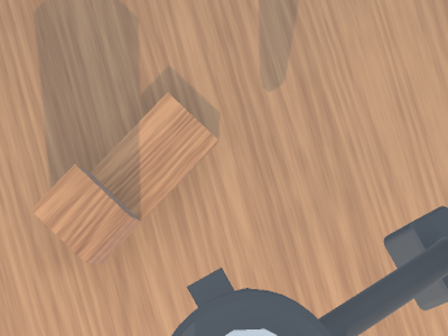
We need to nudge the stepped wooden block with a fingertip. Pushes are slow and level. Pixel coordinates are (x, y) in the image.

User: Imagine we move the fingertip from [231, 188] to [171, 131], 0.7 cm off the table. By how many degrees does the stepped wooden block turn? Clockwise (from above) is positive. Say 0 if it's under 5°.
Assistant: -23
